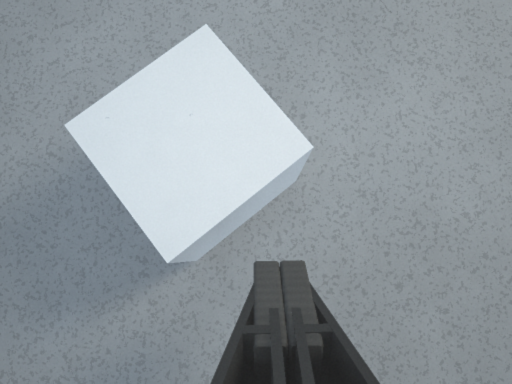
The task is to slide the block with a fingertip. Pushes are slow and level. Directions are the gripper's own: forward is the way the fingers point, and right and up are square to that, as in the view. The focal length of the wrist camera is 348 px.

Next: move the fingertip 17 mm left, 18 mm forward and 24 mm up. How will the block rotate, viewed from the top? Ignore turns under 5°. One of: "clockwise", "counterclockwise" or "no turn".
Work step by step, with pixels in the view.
The push goes from [278, 287] to [219, 185].
In the view, it goes mostly up.
The center of mass is at [200, 158]. Projected to the push's height, it's at [193, 144].
The push's line passes through the center of mass.
Pushing up, through the center of mass, slides it with almost no turn.
Answer: no turn

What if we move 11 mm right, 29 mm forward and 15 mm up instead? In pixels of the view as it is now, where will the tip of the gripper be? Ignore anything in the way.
[304, 192]

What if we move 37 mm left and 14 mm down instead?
[156, 325]

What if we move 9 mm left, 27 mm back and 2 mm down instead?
[245, 377]
